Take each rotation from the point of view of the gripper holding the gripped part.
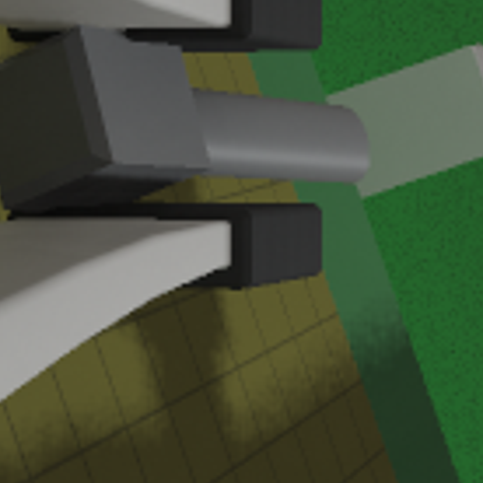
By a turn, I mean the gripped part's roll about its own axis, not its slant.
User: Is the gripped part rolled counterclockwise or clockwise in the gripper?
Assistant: counterclockwise
